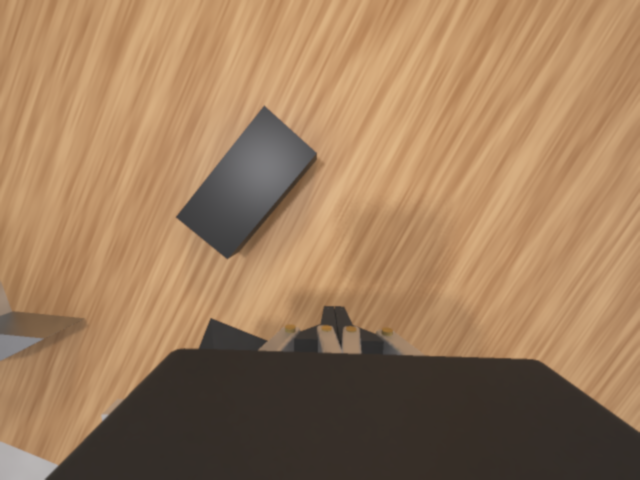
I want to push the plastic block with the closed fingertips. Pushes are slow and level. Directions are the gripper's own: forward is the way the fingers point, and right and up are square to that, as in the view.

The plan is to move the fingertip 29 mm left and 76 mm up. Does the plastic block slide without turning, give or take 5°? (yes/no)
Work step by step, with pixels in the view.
The push goes from (333, 316) to (282, 170).
In the view, it goes mostly up.
The center of mass is at (250, 186).
The push's line passes right of the center of mass.
Pushing up, right of the center of mass, turns it counterclockwise.
Answer: no
